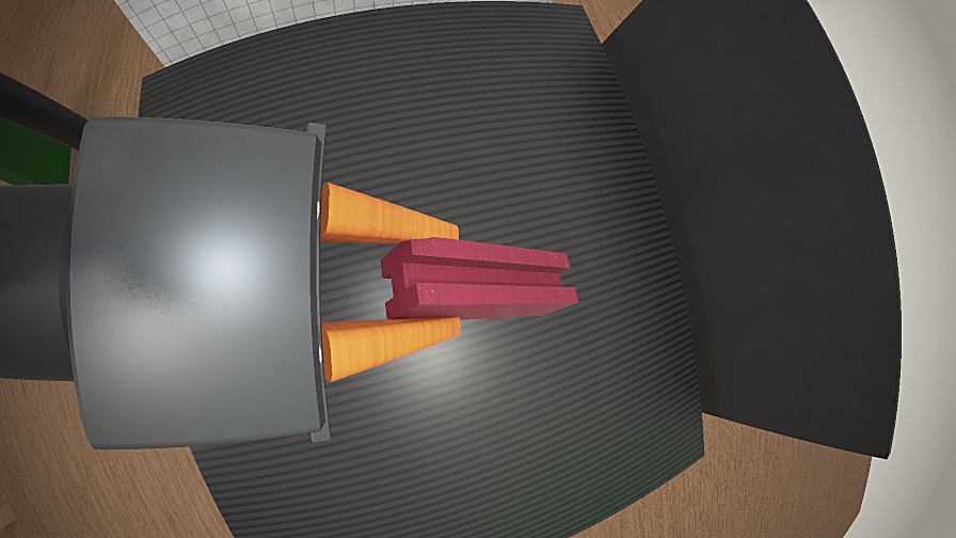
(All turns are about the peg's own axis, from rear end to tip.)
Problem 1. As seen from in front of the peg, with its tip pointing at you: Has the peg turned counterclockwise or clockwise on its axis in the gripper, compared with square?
clockwise
